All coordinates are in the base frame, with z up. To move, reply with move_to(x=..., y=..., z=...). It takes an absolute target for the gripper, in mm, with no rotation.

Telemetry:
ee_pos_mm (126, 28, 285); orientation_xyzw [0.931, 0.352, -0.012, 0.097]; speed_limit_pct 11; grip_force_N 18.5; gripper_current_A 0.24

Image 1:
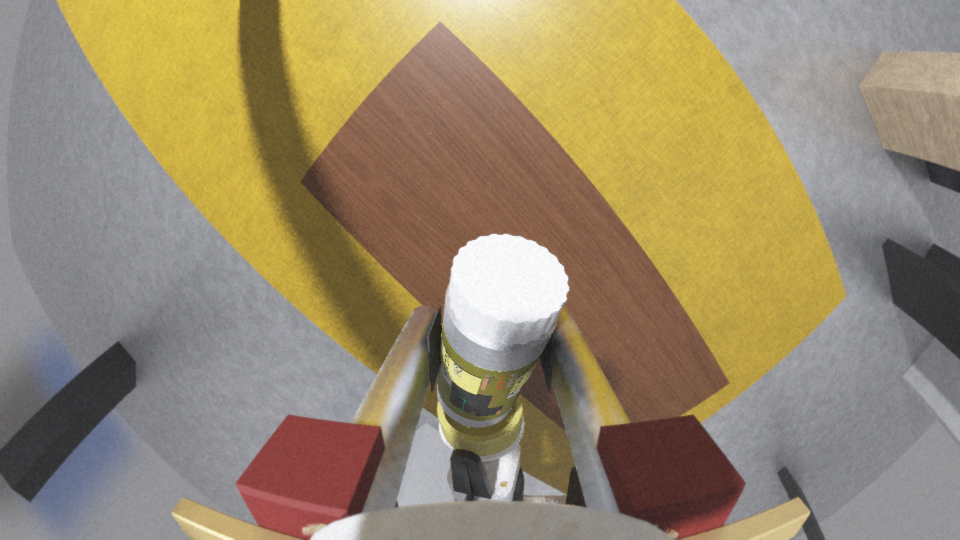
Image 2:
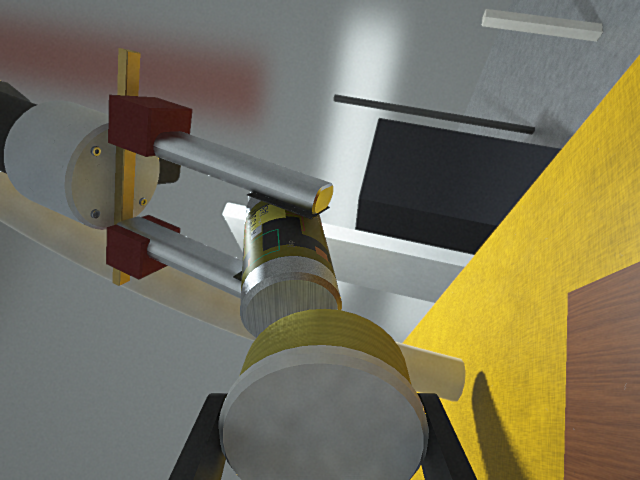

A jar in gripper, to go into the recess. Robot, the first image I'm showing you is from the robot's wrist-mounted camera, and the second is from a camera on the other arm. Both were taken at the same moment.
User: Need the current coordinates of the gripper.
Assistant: (126, 28, 285)
